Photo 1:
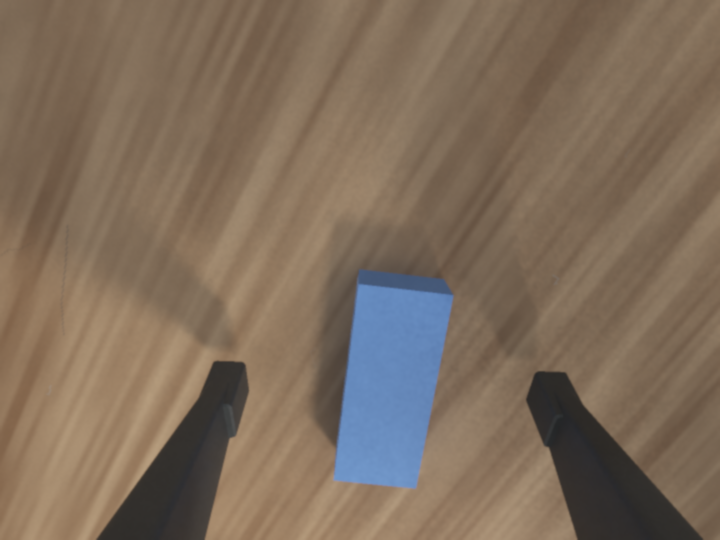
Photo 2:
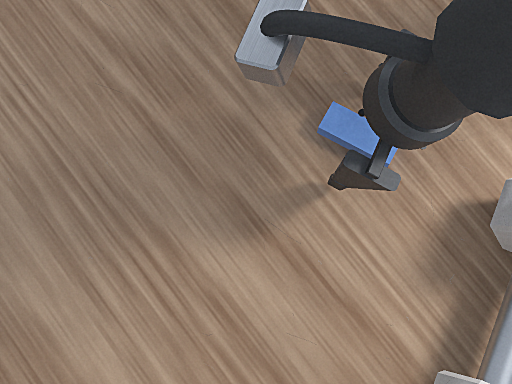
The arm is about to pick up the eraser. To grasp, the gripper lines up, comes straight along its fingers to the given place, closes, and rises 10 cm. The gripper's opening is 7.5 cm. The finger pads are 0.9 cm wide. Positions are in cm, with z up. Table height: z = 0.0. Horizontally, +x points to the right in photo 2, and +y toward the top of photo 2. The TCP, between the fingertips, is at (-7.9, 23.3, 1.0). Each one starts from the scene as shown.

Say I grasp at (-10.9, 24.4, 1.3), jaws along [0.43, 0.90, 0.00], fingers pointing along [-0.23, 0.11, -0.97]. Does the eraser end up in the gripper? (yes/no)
no

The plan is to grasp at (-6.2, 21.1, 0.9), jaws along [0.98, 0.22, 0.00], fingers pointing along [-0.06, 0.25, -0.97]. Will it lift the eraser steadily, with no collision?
No.

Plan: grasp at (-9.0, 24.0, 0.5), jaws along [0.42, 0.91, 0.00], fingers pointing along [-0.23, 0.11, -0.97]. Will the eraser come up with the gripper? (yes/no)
yes

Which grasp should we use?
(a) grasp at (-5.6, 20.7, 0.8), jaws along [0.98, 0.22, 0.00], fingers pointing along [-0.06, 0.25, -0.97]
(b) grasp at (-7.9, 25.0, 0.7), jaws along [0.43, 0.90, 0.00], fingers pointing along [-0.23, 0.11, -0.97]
(b)

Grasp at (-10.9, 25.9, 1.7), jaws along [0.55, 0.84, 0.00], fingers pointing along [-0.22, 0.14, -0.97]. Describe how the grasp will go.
The fingers miss it, and close on air.
